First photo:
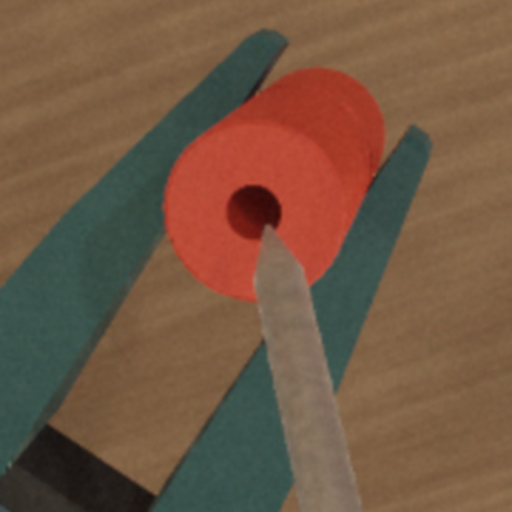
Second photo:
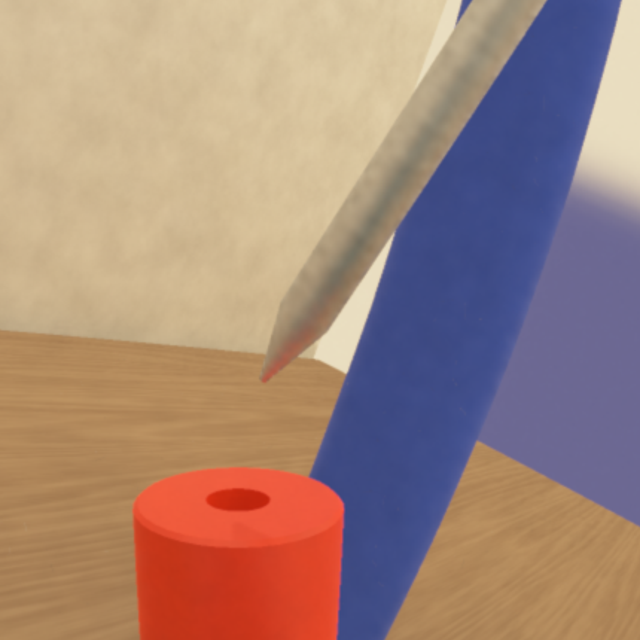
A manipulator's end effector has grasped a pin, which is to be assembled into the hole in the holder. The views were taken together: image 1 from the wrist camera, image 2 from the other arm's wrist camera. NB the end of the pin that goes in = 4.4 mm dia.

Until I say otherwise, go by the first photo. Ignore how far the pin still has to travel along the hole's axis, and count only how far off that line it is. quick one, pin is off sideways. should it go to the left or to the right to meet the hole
to the left
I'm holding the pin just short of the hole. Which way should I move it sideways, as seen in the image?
Left.
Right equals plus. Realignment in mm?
-3 mm
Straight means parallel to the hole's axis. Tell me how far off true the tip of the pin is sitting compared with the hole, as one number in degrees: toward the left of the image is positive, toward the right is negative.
15°
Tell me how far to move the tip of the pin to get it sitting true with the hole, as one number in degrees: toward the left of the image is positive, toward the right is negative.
-15°
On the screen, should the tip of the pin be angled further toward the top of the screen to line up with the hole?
No
